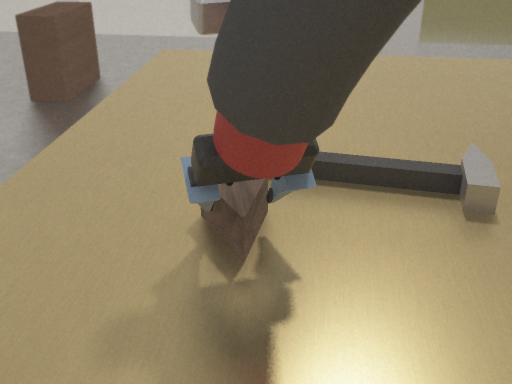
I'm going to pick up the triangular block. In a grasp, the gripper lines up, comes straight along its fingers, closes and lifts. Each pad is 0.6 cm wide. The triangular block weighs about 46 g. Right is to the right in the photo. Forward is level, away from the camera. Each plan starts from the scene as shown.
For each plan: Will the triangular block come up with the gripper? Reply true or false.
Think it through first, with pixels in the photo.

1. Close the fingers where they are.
Open fingertips: (211, 207) and (266, 200)
Their height above the table: 2.4 cm
Way in: clear.
The fingers overlap it by 1.7 cm from their tips.
Width at the pads: 3.6 cm
Once gripped, the pads press on it about 20° from head-on.
Weight: about 46 g
Center of mass: (237, 208)
The pads can hold that.
Answer: true

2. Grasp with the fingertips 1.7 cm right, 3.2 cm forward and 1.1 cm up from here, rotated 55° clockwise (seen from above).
Open fingertips: (240, 167) and (282, 182)
Their height above the table: 3.5 cm
Way in: clear.
The fingers overlap it by 0.4 cm from their tips.
They meet a corner or a slope.
That's too steep for friction to hold.
Answer: false
